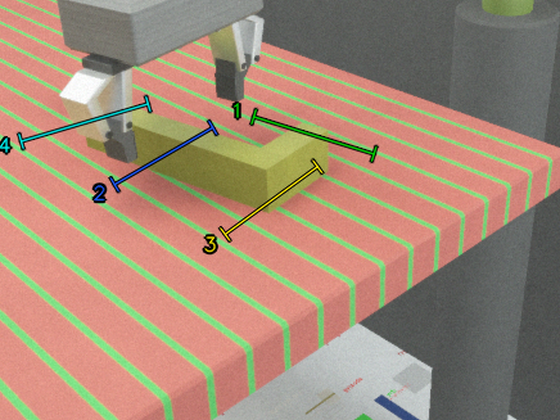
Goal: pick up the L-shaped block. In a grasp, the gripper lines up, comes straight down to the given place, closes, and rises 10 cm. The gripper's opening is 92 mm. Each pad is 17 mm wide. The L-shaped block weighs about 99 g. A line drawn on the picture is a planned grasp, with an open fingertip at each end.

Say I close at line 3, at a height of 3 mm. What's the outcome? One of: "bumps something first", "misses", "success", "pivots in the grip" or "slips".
bumps something first
